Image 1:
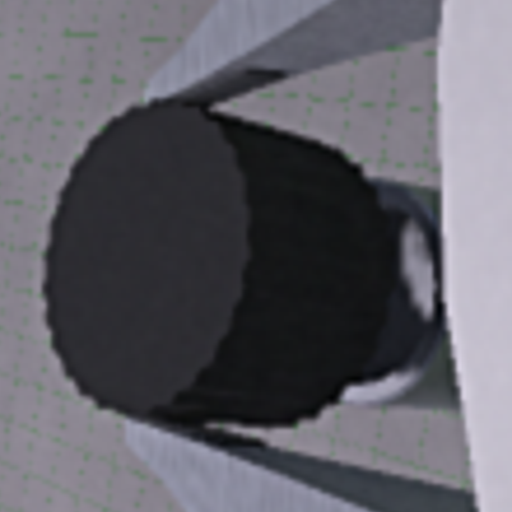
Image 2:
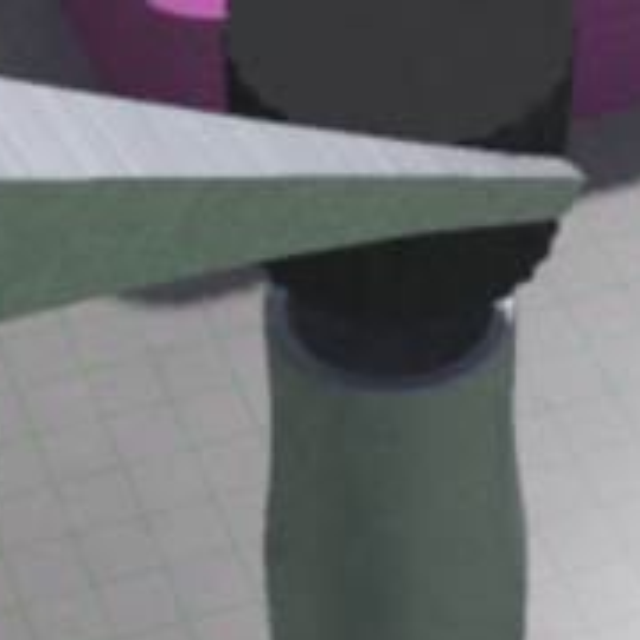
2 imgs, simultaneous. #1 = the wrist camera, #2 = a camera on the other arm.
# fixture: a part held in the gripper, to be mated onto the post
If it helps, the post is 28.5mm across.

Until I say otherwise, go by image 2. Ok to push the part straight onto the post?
Not yet. Swing the part's tail end 3 deg further from the camera, pivoting on its leading end. Move the part 0.0011 m to the left and 0.0006 m nearer to the camera. Then guide it straight on.
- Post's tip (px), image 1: [360, 291]
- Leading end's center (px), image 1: [282, 283]
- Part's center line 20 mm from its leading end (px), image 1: [155, 258]
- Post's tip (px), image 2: [390, 303]
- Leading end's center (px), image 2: [397, 207]
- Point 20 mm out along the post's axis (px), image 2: [386, 151]
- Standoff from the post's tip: 0.0125 m
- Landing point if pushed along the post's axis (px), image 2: [399, 300]
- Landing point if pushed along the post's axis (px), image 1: [353, 290]
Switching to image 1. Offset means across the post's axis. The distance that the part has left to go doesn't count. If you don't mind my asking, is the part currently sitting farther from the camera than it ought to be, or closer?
farther
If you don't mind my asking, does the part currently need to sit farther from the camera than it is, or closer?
closer
